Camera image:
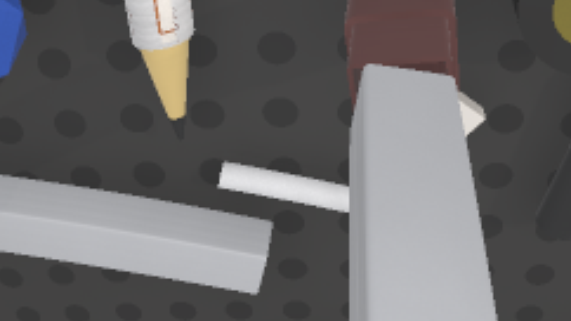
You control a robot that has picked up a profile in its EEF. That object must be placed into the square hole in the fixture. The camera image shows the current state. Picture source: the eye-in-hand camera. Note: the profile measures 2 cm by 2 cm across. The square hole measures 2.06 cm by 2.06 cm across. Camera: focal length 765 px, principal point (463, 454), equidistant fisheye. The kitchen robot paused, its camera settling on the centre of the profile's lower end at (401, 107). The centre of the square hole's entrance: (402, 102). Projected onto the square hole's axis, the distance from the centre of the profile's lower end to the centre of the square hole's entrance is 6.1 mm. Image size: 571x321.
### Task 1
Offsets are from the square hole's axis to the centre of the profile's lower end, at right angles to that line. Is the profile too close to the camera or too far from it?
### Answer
Too close
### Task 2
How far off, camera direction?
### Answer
2.6 mm too close to the camera.
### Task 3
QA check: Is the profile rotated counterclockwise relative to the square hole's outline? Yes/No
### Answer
No
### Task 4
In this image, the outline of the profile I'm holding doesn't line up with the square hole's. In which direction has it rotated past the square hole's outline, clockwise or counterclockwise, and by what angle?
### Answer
Clockwise, 17°.
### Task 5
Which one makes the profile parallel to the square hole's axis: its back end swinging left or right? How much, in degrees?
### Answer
Left, 2°
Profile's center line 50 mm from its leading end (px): (413, 262)
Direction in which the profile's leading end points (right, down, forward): [-0.10, -0.85, 0.51]
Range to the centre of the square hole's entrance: 18.0 cm
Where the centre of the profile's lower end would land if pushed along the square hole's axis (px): (401, 93)
